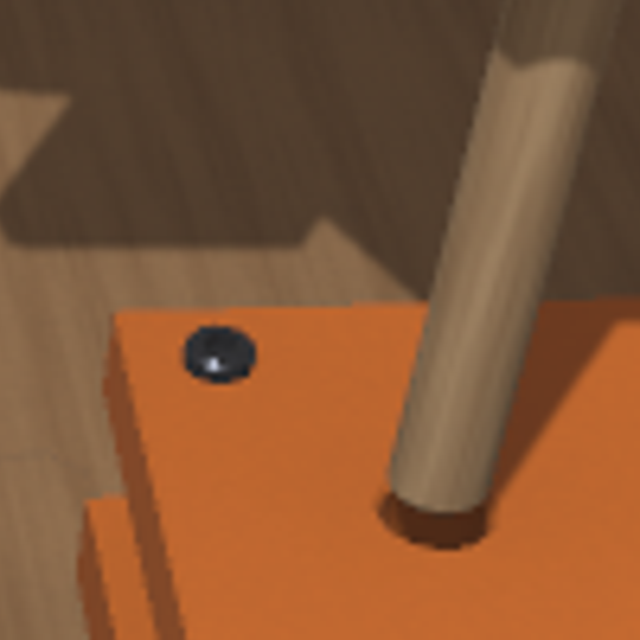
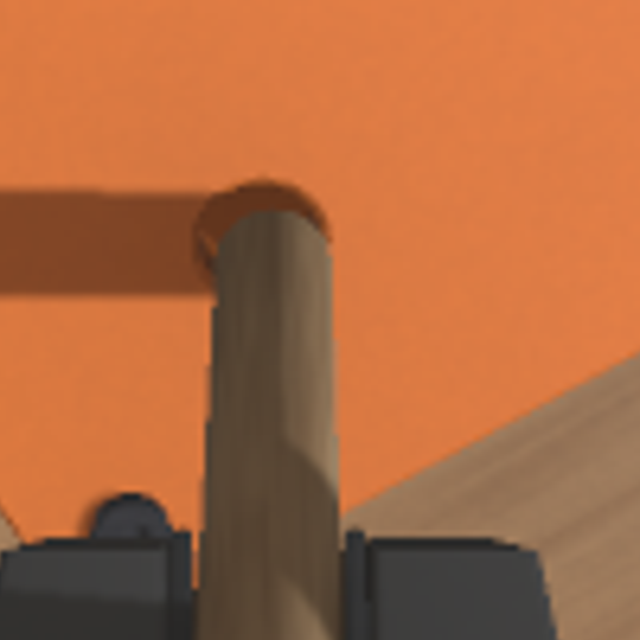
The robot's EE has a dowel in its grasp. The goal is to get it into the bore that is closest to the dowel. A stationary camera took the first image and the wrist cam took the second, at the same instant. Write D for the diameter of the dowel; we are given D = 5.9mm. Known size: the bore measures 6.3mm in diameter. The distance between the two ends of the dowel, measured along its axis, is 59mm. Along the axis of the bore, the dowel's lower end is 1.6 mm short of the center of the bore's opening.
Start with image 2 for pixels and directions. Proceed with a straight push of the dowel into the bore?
No. Swing the dowel's tail end 4 degrees right, pivoting on its leading end. Then push it straight in.
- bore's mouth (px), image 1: [437, 509]
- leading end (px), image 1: [435, 491]
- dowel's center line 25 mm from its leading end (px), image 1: [535, 108]
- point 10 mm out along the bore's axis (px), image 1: [468, 371]
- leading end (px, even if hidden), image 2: [273, 258]
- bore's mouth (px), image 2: [260, 242]
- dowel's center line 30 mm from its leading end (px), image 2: [270, 520]
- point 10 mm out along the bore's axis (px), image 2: [275, 319]
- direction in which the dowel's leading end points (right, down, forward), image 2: [0.01, -0.50, 0.86]
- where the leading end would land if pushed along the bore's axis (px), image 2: [271, 246]
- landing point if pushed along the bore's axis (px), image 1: [430, 513]

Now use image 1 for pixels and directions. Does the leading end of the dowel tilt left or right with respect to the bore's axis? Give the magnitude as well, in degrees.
left, 1 degree

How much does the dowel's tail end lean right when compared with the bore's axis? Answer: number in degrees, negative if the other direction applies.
1
